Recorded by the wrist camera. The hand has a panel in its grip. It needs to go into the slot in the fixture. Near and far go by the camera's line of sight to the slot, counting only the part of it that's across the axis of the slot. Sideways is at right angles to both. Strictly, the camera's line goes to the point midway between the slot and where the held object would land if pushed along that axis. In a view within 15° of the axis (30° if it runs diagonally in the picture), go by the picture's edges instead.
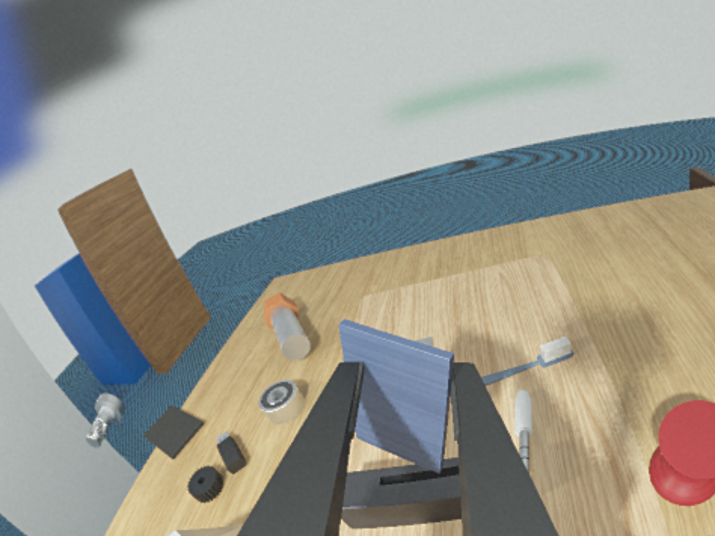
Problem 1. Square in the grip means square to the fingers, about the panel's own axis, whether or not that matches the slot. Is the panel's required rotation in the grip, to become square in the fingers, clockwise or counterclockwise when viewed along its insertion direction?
Counterclockwise
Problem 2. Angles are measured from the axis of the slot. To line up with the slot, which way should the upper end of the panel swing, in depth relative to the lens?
Away from the lens
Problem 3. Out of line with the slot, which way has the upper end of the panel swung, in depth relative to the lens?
Toward the lens
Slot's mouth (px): (420, 476)
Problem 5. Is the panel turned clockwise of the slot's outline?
Yes.
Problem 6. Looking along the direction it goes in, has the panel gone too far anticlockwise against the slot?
No
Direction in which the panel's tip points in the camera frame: [0.03, 0.86, 0.51]
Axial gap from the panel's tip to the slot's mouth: 31.5 mm
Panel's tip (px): (398, 453)
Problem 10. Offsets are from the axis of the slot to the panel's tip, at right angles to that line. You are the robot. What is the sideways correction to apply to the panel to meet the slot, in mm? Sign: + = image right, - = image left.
+3.7 mm
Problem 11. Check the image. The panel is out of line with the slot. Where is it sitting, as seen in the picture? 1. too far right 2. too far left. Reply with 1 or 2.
2
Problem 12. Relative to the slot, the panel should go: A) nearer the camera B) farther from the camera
B
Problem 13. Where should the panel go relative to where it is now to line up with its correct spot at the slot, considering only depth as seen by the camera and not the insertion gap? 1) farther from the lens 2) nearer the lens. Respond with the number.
1
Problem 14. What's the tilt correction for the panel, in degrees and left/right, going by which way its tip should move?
15° right
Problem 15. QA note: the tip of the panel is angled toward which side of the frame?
Left
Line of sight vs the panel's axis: 34 degrees
